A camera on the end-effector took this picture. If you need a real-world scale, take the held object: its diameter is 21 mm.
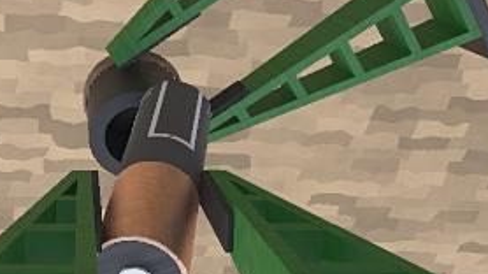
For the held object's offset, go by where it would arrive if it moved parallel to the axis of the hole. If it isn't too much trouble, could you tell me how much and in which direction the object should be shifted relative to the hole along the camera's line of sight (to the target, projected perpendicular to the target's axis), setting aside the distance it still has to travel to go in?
10.1 mm away from the camera
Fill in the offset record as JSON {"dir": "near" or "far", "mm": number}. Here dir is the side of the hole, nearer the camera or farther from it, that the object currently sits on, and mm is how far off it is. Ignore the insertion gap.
{"dir": "near", "mm": 10.1}
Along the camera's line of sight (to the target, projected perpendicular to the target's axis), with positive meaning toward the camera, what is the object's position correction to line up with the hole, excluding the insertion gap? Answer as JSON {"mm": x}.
{"mm": -10.1}
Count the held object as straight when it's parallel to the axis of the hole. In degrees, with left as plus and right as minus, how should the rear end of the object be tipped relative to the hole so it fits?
-13°
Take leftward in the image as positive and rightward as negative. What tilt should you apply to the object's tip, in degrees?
13°
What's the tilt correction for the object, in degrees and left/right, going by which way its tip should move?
13° left
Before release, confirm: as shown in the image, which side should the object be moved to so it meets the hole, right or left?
Left
